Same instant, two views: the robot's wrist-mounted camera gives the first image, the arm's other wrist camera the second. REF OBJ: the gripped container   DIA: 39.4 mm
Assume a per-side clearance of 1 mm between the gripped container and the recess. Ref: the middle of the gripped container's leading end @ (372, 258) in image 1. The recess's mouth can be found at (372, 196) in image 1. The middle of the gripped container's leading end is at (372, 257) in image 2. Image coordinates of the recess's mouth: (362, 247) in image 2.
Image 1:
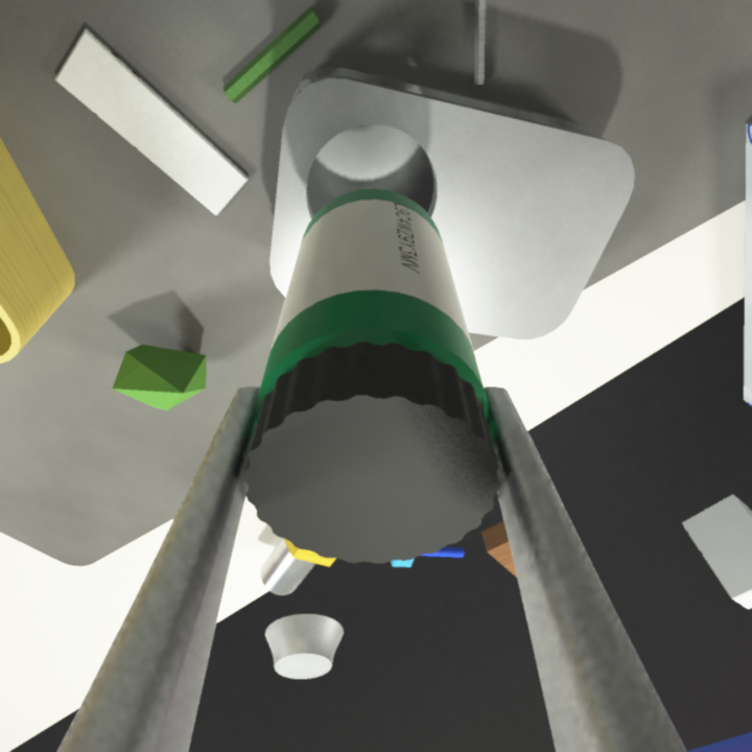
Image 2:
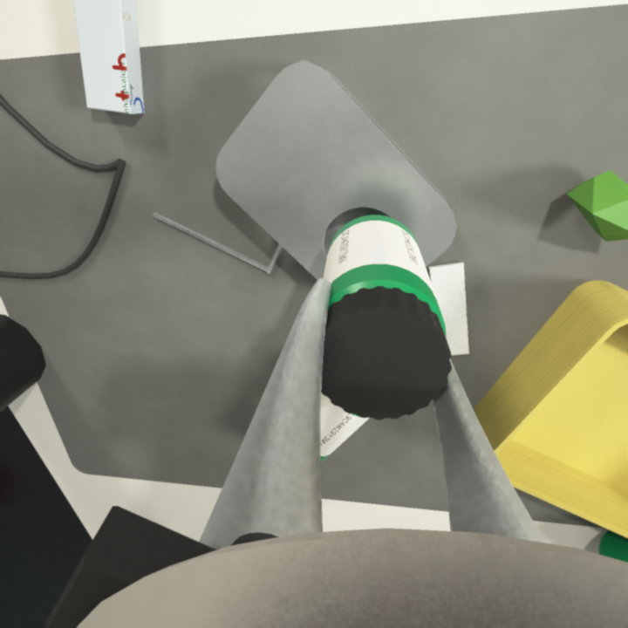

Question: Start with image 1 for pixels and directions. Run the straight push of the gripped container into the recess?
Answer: No. Swing the gripped container's tail end 4 degrees right, pivoting on its leading end. Move the gripped container 3.3 mm right and 7.2 mm closer to the camera. Then guide it straight in.

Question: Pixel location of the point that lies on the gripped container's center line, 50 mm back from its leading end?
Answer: (372, 366)

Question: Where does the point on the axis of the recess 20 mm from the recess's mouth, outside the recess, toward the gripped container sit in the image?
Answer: (376, 218)

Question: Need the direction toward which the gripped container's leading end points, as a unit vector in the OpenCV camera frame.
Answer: [0.00, -0.61, 0.79]

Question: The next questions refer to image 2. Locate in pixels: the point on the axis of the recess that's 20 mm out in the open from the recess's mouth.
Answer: (360, 261)

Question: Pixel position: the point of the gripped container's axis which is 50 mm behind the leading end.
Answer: (376, 312)

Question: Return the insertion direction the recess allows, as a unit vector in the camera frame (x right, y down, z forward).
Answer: [0.16, -0.45, 0.88]

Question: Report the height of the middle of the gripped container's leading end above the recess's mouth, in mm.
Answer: 29.9 mm

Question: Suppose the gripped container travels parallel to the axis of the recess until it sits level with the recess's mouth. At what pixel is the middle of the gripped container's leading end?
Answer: (374, 237)

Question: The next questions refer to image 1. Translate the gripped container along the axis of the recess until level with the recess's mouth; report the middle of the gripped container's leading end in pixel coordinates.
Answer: (365, 220)
